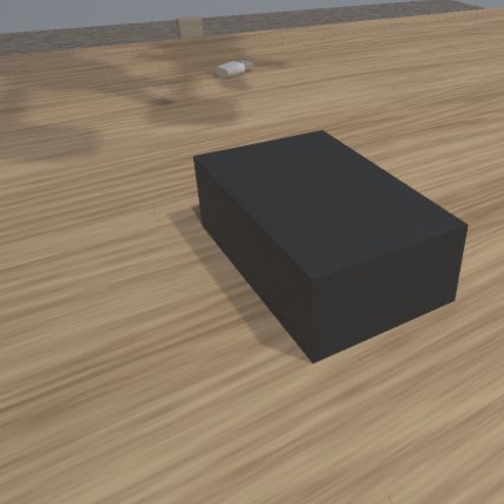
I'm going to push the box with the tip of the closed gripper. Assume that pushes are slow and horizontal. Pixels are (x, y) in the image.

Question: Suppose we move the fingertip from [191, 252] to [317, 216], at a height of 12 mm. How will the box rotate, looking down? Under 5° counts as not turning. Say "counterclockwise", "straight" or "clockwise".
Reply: clockwise
